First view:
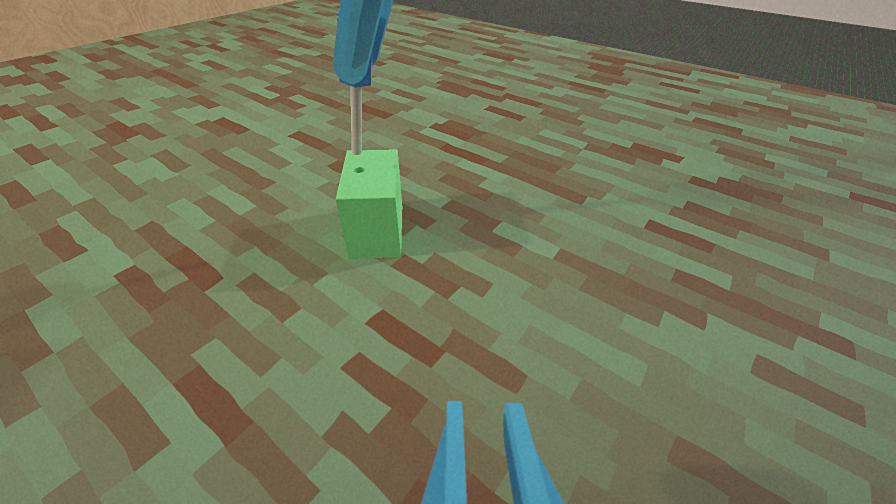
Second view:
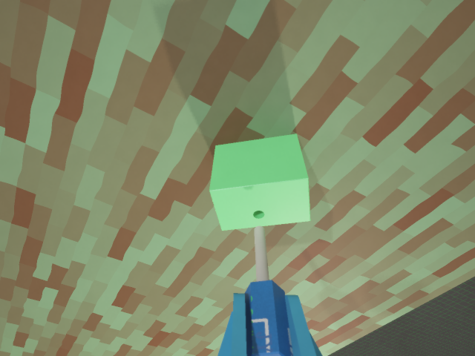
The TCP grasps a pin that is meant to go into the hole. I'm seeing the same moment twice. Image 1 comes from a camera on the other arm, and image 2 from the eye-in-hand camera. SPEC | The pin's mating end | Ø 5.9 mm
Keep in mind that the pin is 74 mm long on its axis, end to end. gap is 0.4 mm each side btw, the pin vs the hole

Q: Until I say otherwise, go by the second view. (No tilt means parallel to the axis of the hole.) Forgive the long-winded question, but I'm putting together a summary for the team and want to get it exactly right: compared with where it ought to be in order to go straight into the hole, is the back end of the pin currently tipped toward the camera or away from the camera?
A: Toward
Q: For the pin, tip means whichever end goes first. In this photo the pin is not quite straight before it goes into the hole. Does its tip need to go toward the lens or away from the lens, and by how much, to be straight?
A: Toward the lens, 8°
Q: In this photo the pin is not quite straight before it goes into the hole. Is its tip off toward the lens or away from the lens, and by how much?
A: Away from the lens, 8°
